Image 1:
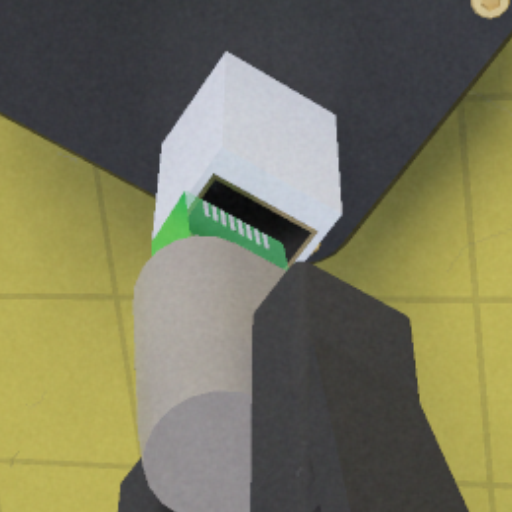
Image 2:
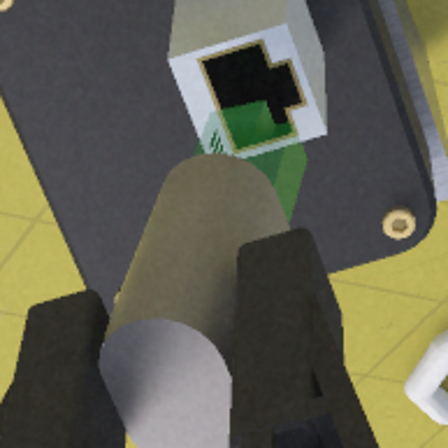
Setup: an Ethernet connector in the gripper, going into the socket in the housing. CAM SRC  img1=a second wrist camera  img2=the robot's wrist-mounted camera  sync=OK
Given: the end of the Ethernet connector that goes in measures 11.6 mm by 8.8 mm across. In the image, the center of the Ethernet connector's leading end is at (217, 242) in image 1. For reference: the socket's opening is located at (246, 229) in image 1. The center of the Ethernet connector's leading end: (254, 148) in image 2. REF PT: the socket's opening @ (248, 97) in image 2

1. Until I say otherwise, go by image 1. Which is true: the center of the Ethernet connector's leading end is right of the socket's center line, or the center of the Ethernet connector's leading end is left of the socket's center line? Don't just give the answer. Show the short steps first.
Leading end at (217, 242), socket at (246, 229)
Gap along the axis ≈ 5.8 mm
Pushed straight in, it lands at (218, 211)
Its miss has a component of 28.2 px left
Scale that way ≈ 9.57 px/mm
Offset = 28.2 / 9.57 = 2.9 mm
Final answer: Left

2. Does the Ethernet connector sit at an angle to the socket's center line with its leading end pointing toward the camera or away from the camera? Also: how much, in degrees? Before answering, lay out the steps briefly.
If it were straight, the Ethernet connector would be seen about 33° from end-on
It's seen about 25° from end-on
Its back end leans 33 - 25 = 8° toward the camera, so its leading end points away from the camera
Final answer: 8° away

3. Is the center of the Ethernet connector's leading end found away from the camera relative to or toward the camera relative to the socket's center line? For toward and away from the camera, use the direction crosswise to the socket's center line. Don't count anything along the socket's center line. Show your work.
Image 1: leading end at (217, 242), socket at (246, 229)
Image 2: leading end at (254, 148), socket at (248, 97)
Let g be the gap along the axis, d the offset away from image 1's camera, and s the offset to the right in image 1
s ≈ -2.9 mm
In image 1 it looks 1.3 mm out along the axis: 0.54 g + 0.84 d + 0.01 s = 1.3
In image 2 it looks 5.7 mm out along the axis: 0.45 g - 0.7 d - 0.55 s = 5.7
Solving: g = 5.8 mm, d = -2.1 mm
Final answer: Toward

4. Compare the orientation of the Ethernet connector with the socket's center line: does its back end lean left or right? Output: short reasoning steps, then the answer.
Leading end at (217, 242)
30 mm back along its center line: (238, 387)
If it were straight, that would be at (209, 430)
The difference has a component of 28.0 px right
At about 11.58 px/mm, that's 28.0 / 11.58 = 2.4 mm
Its back end leans asin(2.4 / 30) = 5° that way, so its leading end points left
Final answer: Right

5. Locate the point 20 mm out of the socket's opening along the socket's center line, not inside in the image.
(244, 343)

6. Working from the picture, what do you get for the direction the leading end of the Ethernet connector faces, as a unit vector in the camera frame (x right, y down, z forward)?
[-0.11, -0.49, 0.86]

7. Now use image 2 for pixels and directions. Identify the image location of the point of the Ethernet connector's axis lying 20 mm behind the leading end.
(221, 250)

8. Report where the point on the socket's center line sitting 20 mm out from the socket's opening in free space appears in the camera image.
(244, 184)

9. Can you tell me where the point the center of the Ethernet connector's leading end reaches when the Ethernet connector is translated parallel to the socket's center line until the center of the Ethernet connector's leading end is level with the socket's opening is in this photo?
(255, 124)

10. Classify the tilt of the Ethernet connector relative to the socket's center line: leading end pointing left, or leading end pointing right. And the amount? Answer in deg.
9° right

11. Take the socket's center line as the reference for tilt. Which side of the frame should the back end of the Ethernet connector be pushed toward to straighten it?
Right

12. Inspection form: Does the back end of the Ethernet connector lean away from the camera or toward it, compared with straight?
The back end leans 4° away from the camera.

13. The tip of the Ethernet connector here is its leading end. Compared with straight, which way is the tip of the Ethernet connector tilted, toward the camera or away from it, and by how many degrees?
Toward the camera, 4°
